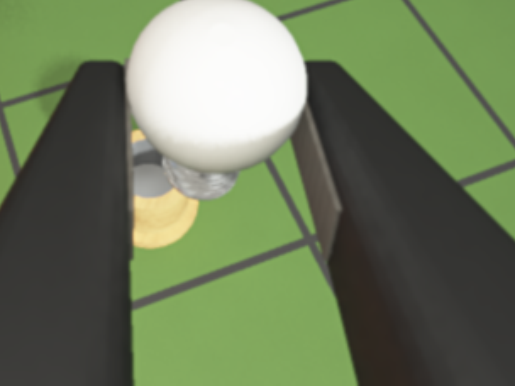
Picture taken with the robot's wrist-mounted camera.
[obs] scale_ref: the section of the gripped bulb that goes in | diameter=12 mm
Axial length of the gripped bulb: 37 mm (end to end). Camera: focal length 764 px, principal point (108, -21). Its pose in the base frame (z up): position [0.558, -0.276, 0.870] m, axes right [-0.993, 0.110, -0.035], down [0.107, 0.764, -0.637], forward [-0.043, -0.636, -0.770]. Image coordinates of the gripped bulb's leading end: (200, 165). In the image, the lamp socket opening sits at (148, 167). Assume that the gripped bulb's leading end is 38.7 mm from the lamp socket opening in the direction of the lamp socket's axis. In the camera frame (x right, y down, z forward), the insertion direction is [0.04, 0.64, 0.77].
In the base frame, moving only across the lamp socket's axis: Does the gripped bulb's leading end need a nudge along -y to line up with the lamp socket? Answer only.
Yes
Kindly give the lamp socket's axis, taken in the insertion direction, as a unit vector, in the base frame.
[0.00, 0.00, -1.00]
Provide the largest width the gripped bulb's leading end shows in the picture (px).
75
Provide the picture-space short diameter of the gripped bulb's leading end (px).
69
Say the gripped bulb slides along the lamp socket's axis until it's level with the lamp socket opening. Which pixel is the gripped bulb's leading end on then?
(189, 255)
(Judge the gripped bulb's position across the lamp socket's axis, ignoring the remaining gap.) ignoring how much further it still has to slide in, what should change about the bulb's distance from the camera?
make it farther
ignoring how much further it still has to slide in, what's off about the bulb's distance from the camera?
it's too close
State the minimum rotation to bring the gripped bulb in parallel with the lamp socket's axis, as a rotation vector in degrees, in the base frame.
[2, 0, 0]
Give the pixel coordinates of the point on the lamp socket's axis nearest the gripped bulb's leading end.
(150, 66)
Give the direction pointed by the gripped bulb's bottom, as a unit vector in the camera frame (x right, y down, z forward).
[0.03, 0.60, 0.80]
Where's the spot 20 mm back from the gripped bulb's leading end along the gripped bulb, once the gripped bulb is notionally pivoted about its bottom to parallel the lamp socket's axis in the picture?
(209, 98)
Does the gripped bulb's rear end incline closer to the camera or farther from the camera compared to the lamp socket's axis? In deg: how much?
2° closer
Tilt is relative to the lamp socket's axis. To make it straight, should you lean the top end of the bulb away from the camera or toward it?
away
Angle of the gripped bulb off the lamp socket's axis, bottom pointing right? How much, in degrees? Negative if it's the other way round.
-1
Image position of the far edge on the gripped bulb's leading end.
(202, 131)
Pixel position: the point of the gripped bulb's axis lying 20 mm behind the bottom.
(211, 104)
